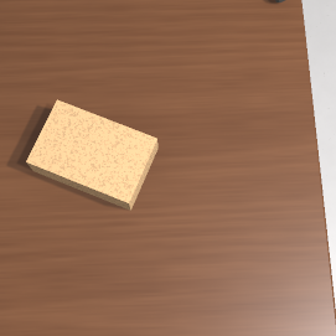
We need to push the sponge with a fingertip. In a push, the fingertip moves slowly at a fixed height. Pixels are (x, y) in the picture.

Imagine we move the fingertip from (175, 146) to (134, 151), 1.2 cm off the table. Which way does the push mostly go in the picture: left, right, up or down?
left

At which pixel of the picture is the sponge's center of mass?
(94, 155)

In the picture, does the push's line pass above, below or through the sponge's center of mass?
Through it

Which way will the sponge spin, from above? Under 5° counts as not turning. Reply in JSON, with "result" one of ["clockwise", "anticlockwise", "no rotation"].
{"result": "no rotation"}
